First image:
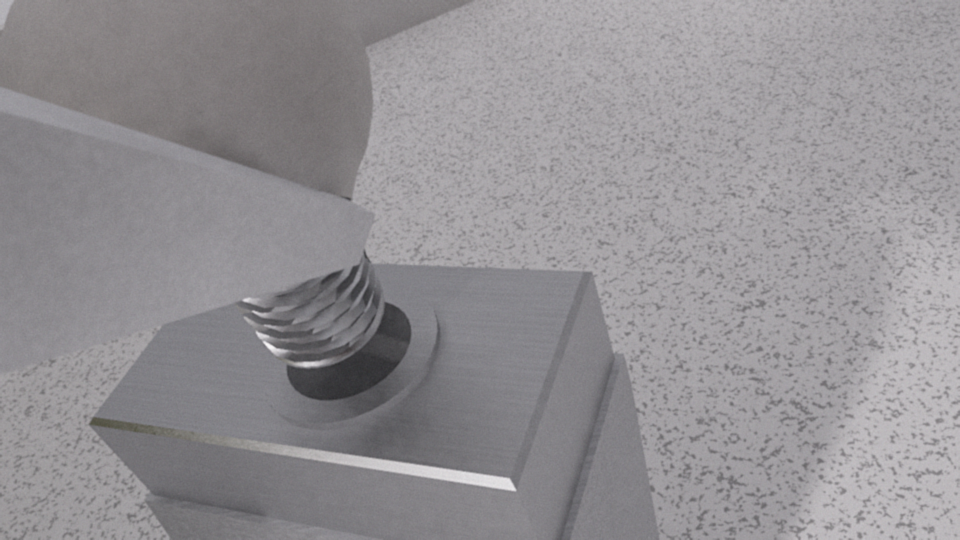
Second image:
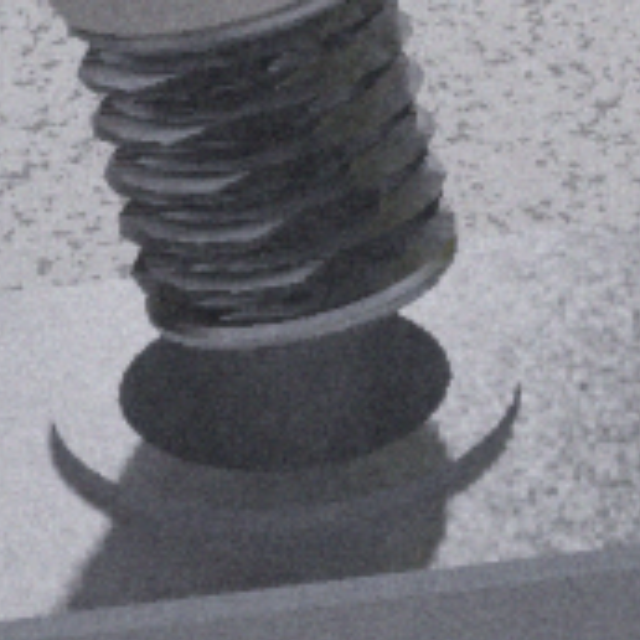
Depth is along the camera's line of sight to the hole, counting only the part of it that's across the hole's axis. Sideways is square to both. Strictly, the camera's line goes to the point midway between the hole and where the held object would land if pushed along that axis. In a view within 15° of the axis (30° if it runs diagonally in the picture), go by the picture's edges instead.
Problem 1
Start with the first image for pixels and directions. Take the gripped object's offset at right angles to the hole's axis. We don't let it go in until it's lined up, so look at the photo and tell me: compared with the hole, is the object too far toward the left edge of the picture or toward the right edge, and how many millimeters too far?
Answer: Toward the left edge, 1.1 mm
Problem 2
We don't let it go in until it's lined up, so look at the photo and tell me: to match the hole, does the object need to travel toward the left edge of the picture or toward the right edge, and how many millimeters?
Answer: Toward the right edge, 1.1 mm
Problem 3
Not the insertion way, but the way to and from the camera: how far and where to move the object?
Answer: 2.0 mm closer to the camera
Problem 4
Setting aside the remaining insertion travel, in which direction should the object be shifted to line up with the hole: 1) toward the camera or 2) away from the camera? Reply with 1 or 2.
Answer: 1
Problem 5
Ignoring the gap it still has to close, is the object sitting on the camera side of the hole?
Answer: No
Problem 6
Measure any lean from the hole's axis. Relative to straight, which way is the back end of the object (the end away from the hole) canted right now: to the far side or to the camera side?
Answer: Camera side
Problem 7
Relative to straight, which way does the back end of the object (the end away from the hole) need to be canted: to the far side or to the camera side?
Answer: Far side
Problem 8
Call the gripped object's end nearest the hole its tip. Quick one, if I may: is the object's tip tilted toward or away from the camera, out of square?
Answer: Away
